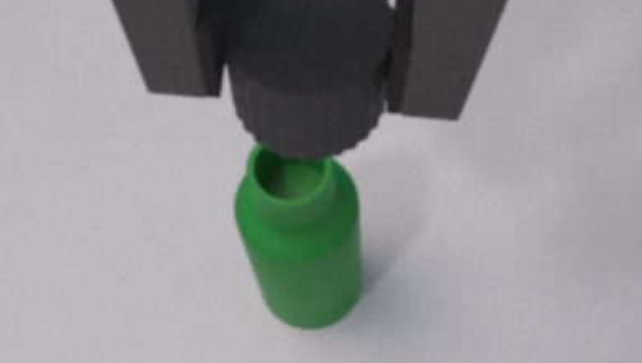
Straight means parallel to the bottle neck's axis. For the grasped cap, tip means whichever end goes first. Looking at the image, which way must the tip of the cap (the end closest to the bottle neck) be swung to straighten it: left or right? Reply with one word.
right
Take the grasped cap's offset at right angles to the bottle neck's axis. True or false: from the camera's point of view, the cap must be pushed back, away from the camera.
True
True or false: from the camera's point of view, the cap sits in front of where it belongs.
True
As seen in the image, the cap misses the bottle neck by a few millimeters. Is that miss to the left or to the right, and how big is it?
To the right, 6.6 mm
